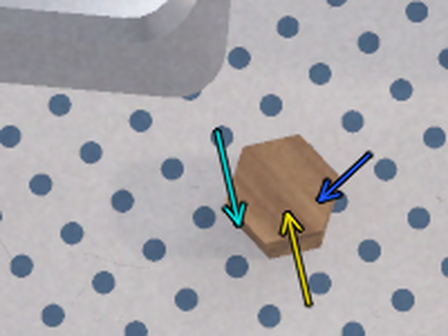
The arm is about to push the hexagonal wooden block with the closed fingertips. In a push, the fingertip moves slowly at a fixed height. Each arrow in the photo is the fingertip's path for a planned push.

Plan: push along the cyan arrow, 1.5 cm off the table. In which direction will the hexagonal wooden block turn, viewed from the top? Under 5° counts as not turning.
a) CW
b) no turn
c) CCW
c
